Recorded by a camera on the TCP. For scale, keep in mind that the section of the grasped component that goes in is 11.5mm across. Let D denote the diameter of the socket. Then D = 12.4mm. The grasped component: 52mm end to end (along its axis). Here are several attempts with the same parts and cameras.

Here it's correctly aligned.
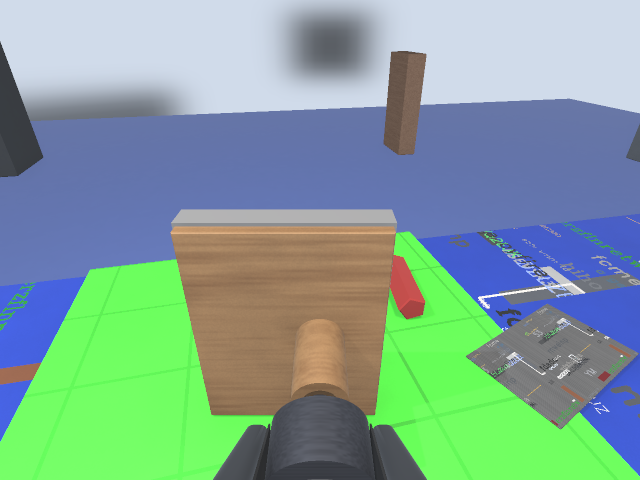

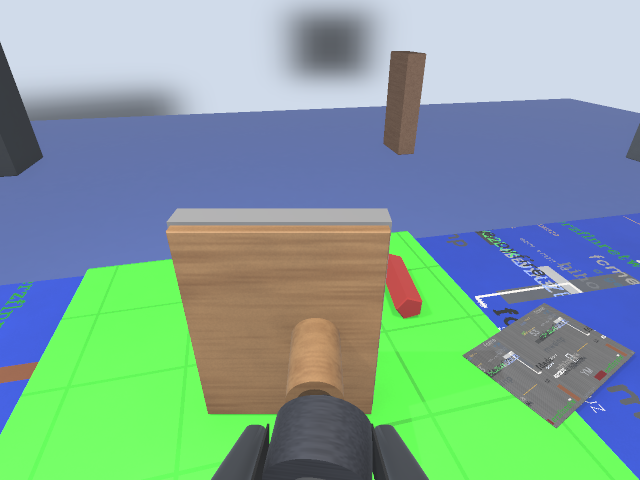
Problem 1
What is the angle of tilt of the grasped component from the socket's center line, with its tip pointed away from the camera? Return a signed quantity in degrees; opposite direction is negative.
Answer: 0

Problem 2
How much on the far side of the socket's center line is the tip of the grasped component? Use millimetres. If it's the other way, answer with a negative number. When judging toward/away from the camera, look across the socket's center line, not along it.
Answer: +0.2

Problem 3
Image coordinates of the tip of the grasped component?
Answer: (326, 403)

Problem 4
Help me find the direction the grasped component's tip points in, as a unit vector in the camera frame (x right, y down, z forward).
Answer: [0.12, -0.49, 0.87]

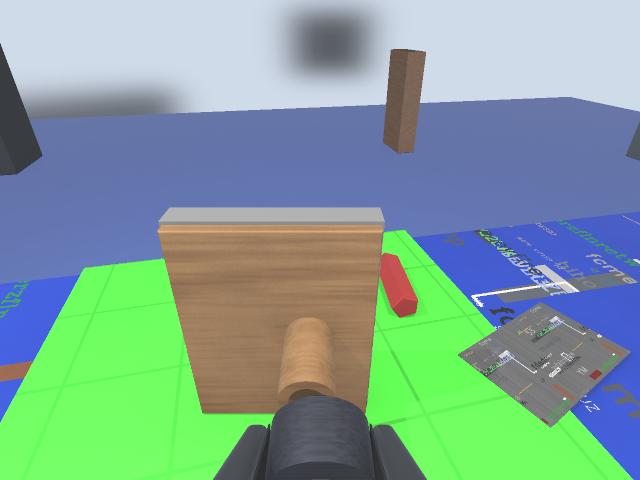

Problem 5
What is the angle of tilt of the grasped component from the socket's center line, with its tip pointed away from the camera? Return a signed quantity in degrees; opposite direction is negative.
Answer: 0

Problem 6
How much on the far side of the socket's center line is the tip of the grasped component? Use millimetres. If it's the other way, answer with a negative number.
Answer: +0.3

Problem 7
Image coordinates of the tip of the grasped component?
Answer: (319, 403)

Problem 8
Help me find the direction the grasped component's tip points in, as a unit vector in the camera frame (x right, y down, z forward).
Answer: [0.00, -0.50, 0.87]

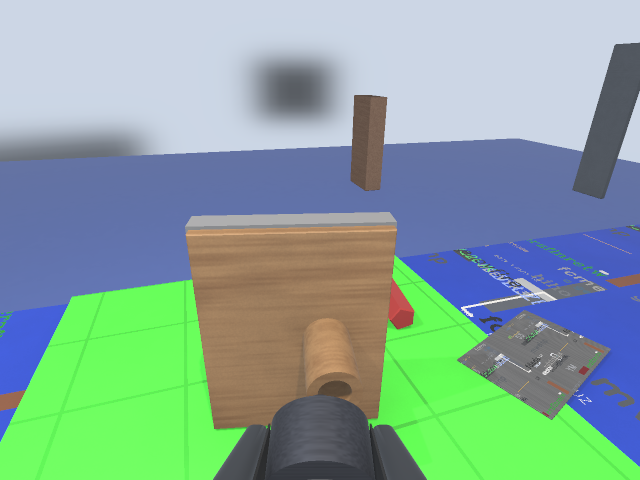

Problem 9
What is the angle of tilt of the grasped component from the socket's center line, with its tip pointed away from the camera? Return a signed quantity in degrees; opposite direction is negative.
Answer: -5

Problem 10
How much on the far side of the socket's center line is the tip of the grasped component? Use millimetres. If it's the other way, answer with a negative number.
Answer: -1.2

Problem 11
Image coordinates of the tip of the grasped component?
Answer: (319, 403)

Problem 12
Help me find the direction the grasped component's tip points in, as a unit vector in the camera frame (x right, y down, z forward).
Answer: [0.00, -0.49, 0.87]

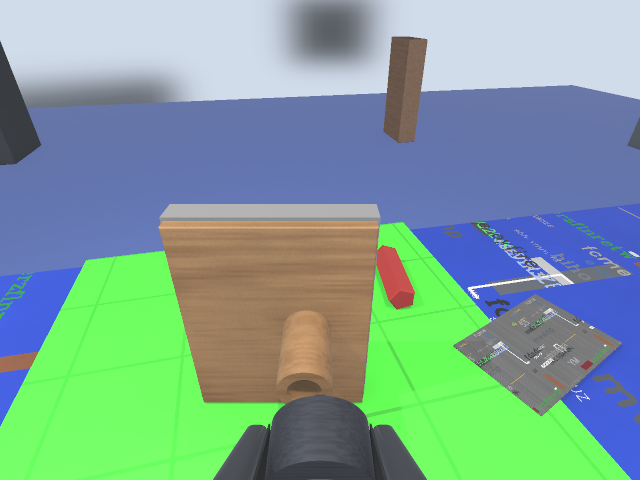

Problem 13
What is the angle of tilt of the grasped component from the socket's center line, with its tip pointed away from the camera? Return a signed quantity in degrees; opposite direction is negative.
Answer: +2

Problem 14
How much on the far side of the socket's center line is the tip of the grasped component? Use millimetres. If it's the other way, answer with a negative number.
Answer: -1.1

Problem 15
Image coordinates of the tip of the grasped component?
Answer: (319, 403)

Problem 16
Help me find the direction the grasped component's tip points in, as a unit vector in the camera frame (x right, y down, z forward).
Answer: [0.00, -0.49, 0.87]

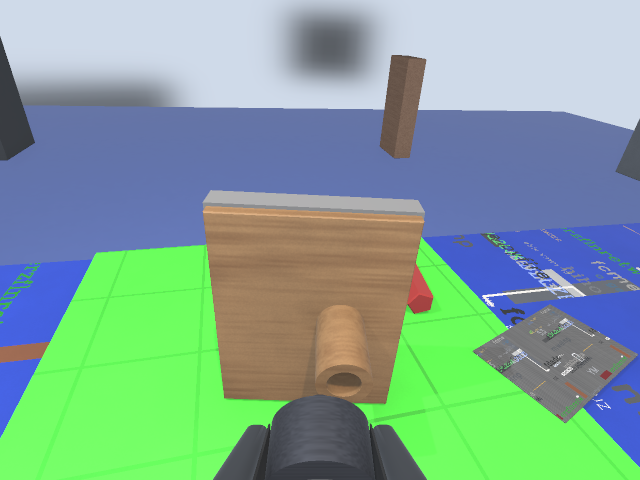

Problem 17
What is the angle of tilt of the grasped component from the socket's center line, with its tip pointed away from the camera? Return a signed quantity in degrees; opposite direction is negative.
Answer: 0

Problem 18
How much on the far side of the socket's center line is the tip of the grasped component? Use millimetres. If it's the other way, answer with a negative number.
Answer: +3.1

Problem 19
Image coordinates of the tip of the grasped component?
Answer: (319, 403)

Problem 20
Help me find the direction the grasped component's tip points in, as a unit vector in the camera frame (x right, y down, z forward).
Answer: [0.00, -0.49, 0.87]

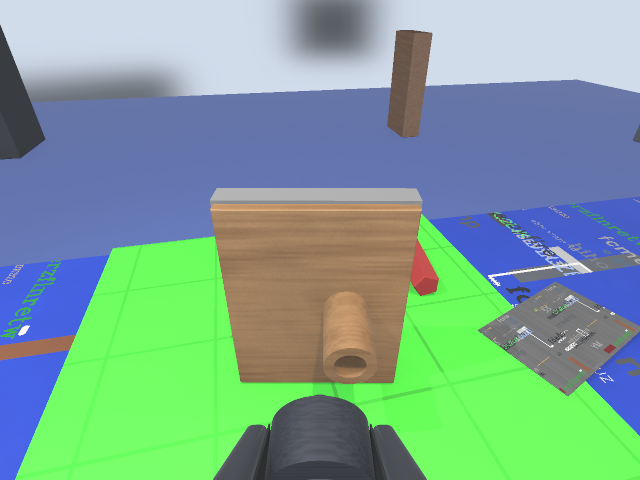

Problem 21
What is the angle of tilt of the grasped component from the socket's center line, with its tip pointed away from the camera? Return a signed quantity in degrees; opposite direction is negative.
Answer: +3

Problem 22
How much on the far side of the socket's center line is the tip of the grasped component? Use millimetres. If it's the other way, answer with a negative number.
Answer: +0.9

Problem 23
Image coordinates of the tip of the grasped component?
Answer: (319, 403)

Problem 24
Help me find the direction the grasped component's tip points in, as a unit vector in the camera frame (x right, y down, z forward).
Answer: [0.00, -0.49, 0.87]

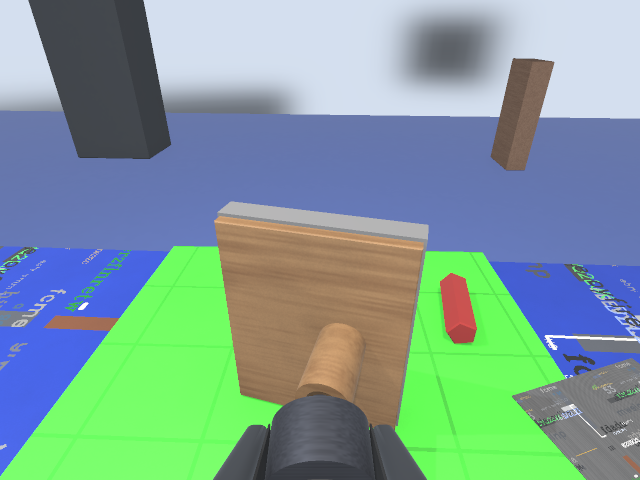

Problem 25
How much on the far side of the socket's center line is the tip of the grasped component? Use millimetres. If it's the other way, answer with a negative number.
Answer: -2.4

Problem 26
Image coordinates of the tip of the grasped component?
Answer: (319, 403)

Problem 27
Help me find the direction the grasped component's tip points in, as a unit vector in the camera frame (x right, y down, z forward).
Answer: [0.00, -0.49, 0.87]
